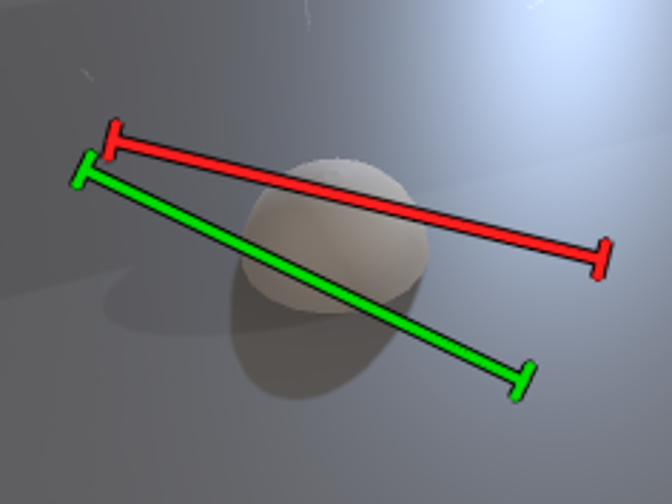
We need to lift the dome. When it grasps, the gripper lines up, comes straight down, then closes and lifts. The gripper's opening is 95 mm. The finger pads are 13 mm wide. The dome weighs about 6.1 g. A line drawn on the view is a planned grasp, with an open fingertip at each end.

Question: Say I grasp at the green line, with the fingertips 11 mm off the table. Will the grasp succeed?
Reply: No.
